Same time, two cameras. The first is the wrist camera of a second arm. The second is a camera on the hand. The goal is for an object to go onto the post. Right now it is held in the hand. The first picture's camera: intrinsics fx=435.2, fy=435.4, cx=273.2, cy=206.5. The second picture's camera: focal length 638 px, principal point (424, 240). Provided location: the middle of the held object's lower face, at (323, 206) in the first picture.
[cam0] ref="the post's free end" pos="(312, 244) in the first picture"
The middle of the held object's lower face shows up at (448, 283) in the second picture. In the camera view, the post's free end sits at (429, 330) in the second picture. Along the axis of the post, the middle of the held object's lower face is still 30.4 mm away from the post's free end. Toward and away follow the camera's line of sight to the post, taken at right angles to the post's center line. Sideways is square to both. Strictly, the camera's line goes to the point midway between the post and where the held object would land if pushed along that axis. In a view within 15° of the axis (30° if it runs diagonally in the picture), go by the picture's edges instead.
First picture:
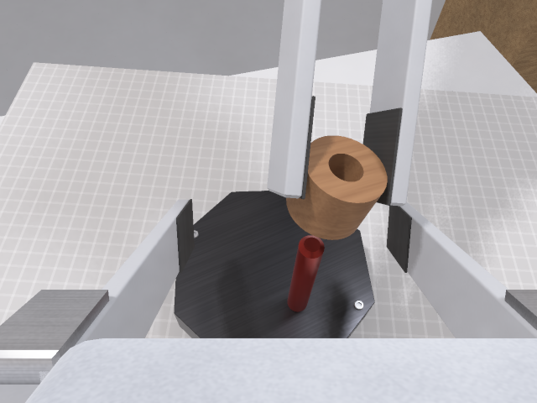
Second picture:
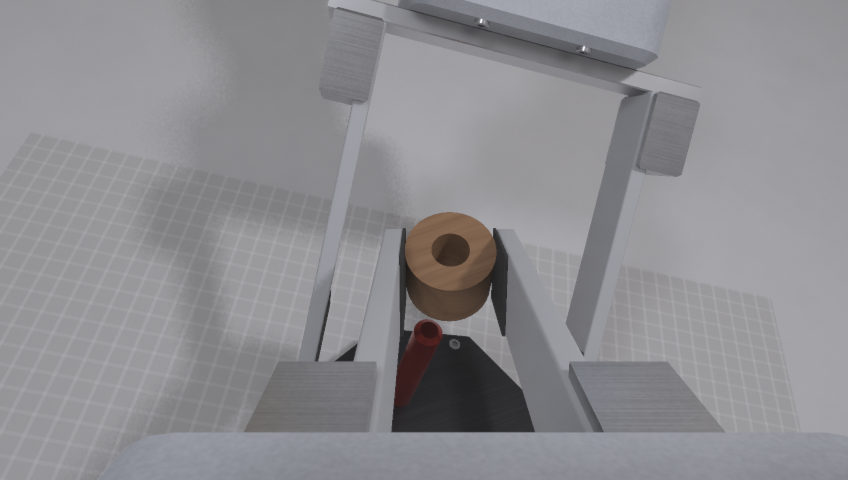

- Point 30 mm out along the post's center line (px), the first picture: (322, 203)
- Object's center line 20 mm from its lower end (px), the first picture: (345, 168)
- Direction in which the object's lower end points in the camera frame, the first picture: [-0.24, 0.58, 0.78]
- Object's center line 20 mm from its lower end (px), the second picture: (450, 251)
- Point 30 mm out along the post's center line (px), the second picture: (448, 288)
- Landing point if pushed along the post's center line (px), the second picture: (428, 326)
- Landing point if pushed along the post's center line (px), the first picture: (312, 247)
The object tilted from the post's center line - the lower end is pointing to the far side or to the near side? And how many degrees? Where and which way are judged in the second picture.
Far side, 7 degrees
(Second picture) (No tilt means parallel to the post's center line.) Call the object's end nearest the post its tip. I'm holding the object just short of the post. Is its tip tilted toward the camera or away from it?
Away from the camera.
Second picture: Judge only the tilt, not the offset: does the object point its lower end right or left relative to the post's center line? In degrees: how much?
Right, 10 degrees
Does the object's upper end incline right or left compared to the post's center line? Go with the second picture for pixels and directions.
Left
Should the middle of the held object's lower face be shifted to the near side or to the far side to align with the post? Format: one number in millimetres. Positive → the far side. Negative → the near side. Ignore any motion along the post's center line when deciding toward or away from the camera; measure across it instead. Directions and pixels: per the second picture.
-1.4
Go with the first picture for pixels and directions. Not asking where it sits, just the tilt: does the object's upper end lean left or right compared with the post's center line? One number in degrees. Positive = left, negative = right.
-10
